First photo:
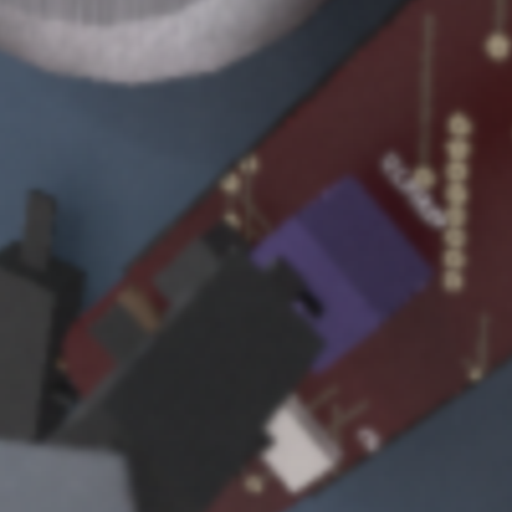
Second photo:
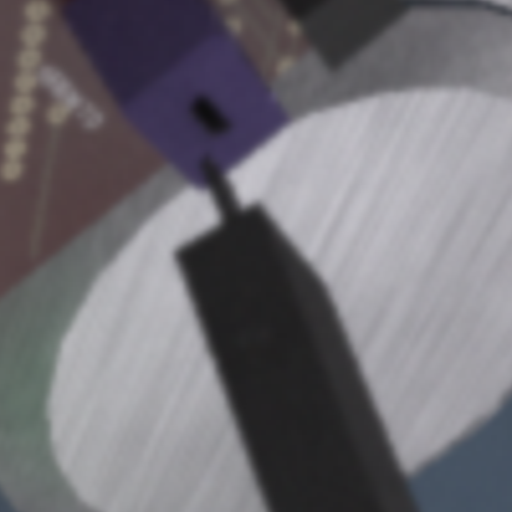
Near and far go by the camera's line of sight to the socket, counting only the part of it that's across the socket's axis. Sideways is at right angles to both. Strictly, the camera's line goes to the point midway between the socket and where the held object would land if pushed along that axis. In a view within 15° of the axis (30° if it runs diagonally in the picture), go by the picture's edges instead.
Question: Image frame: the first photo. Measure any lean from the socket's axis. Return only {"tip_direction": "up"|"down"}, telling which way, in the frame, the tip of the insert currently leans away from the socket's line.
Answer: {"tip_direction": "up"}
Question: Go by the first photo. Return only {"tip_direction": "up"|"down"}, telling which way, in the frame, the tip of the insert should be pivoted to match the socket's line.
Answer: {"tip_direction": "down"}
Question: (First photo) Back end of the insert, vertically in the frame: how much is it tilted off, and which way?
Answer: 6°, down
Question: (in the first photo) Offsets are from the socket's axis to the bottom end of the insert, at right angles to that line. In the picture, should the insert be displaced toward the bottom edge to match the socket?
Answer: Yes
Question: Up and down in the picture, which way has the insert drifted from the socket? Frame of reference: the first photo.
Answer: Up
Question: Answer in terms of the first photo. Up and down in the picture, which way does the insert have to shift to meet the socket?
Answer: Down
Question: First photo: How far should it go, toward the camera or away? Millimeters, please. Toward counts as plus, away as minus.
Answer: -2 mm
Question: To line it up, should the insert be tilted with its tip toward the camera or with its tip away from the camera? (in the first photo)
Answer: Tilt it 8° with its tip toward the camera.
